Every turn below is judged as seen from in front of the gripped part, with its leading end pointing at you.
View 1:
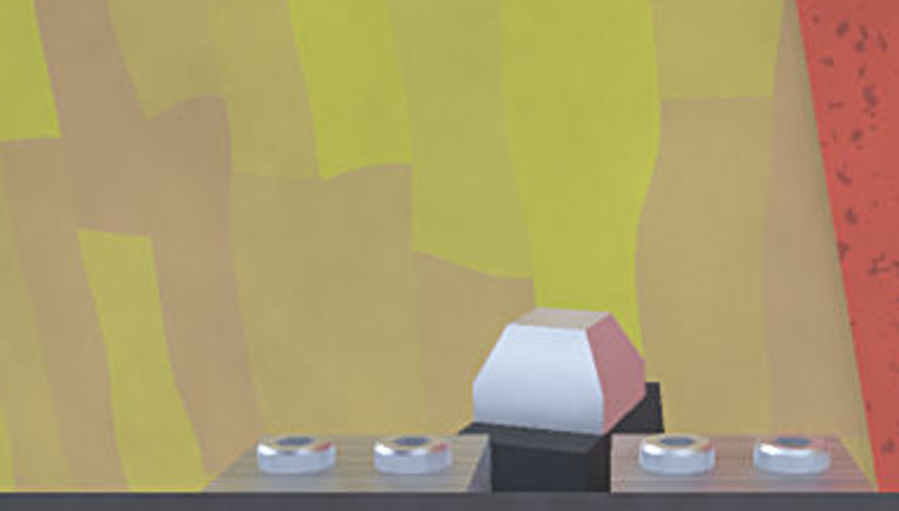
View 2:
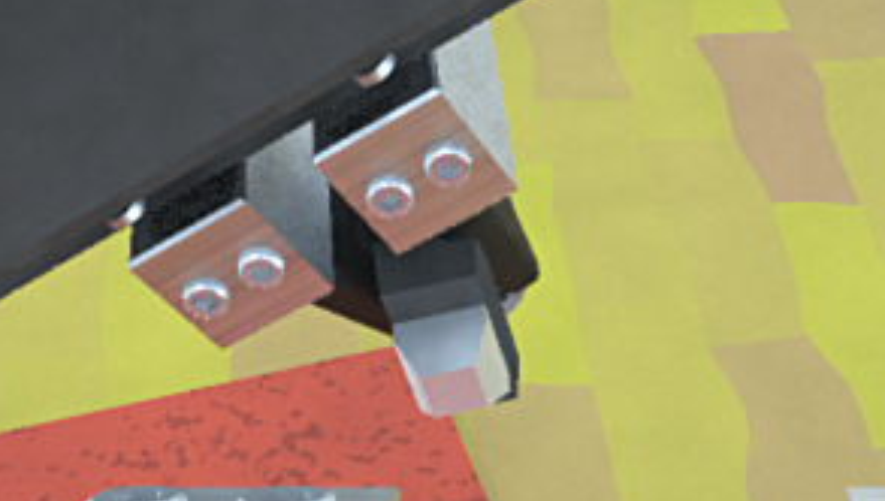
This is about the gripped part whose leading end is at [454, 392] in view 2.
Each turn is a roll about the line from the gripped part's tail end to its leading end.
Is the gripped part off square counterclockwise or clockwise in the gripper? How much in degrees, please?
18° clockwise
